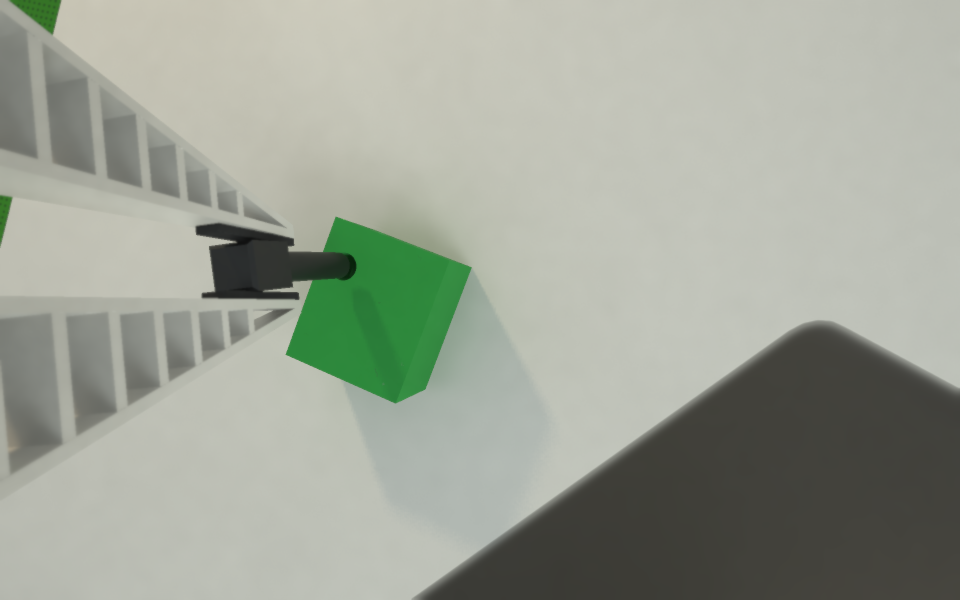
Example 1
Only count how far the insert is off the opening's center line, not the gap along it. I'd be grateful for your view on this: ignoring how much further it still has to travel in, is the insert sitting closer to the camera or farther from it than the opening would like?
closer
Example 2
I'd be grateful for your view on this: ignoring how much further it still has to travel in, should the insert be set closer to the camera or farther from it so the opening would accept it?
farther
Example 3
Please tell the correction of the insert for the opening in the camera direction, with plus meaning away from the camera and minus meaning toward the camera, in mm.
+1 mm
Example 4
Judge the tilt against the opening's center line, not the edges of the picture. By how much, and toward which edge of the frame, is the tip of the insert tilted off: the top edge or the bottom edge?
5° toward the top edge
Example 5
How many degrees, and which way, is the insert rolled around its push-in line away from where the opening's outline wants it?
27° counterclockwise.
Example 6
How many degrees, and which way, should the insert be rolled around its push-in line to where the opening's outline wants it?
27° clockwise.
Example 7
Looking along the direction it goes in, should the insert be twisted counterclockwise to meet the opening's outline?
No.
